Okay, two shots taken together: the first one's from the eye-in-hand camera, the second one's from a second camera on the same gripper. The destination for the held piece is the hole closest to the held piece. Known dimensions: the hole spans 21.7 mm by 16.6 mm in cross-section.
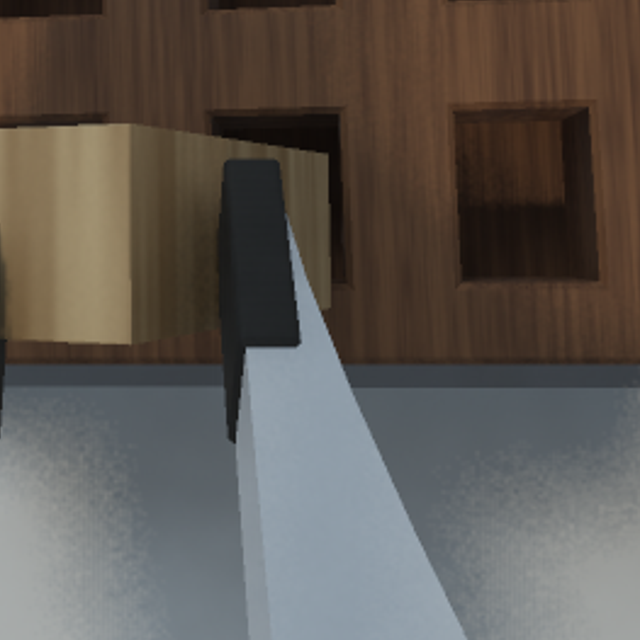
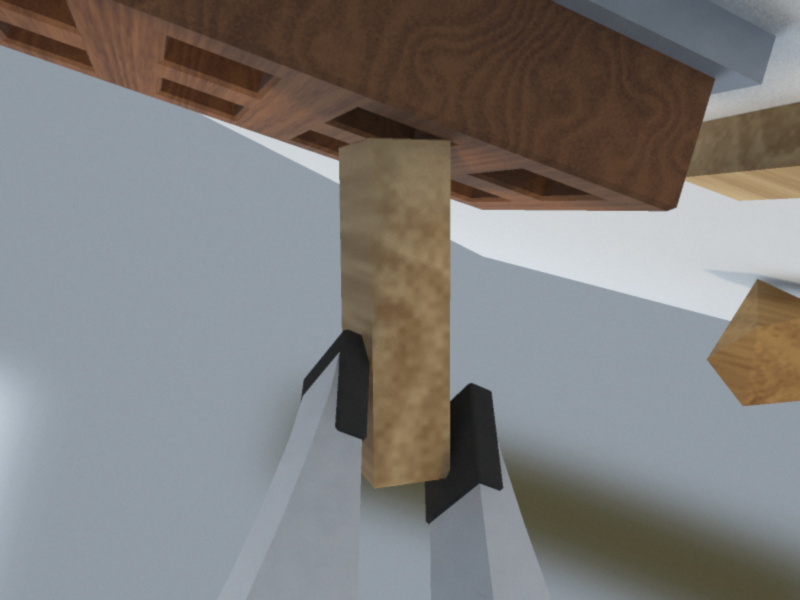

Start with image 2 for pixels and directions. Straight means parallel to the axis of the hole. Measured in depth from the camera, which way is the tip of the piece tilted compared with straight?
Toward the camera

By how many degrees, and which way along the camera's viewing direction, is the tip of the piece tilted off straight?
5° toward the camera

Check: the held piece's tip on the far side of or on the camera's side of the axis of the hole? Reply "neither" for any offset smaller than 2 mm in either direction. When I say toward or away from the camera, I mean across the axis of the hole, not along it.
camera's side

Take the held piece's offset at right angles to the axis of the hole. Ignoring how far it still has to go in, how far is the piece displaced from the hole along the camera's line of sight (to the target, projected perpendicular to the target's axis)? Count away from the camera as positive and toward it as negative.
-3.8 mm
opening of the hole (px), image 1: [277, 199]
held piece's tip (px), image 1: [277, 230]
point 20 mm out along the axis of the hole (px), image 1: [271, 194]
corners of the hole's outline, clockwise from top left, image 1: [210, 116], [340, 112], [346, 284], [214, 285]
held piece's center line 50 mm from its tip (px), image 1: [96, 232]
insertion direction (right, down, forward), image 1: [0.15, 0.13, 0.98]
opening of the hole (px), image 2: [387, 133]
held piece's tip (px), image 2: [391, 143]
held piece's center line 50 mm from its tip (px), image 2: [393, 425]
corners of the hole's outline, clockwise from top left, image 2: [329, 124], [361, 109], [452, 143], [409, 152]
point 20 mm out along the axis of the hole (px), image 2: [356, 242]
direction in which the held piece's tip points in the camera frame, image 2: [-0.01, -0.99, -0.13]
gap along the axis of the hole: 2.2 mm
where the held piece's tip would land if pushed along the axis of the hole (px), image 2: [395, 131]
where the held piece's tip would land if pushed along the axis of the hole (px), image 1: [277, 230]
